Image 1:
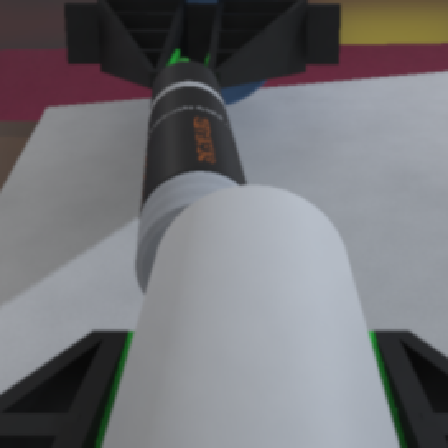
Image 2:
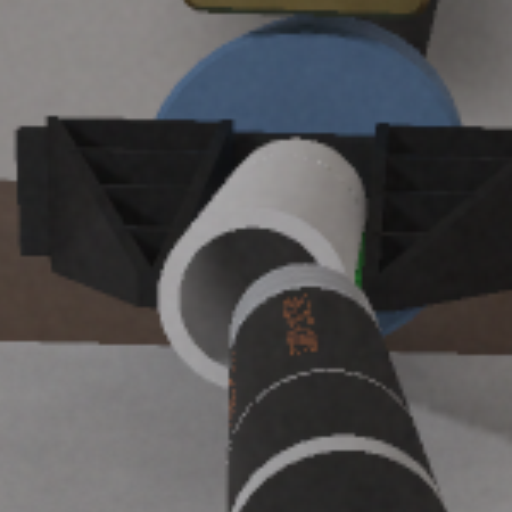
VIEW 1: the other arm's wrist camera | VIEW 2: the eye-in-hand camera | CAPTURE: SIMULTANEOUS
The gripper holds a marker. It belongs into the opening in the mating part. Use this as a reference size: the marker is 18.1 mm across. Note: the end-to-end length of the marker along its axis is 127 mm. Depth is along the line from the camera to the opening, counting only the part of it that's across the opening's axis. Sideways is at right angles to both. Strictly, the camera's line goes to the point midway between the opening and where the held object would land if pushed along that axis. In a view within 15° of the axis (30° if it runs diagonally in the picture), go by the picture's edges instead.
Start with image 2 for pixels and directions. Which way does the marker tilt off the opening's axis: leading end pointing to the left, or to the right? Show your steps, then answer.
Leading end at (303,332)
50 mm back along its center line: (329,487)
If it were straight, that would be at (258,488)
The difference has a component of 66.2 px to the right
At about 11.25 px/mm, that's 66.2 / 11.25 = 5.9 mm
Its back end leans asin(5.9 / 50) = 7° that way, so its leading end points to the left
Answer: Left
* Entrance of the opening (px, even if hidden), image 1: (251,276)
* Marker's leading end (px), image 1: (201,266)
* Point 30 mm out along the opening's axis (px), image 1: (252,180)
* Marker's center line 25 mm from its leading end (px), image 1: (194,190)
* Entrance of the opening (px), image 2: (254,301)
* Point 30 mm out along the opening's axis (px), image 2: (222,372)
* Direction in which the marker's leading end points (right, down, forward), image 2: [-0.15, -0.21, 0.97]
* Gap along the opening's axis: 6.0 mm
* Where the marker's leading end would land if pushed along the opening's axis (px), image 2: (307,319)
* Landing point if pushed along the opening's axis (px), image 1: (198,292)
